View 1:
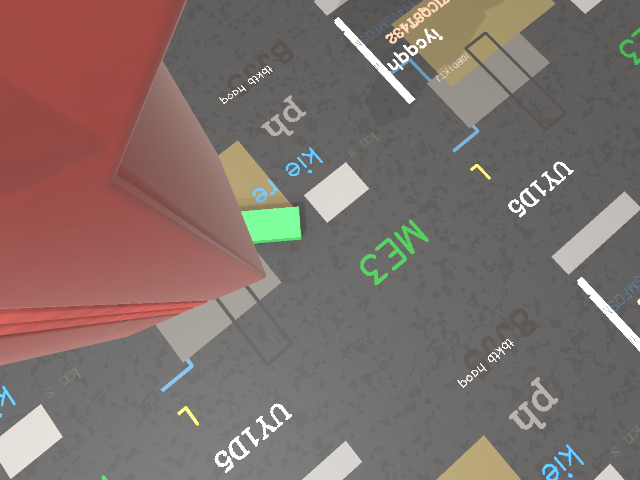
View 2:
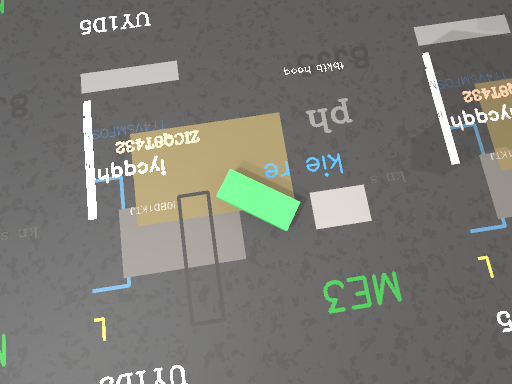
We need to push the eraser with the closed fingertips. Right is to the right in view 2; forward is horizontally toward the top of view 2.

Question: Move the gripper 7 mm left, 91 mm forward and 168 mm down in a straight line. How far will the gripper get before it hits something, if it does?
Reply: All the way
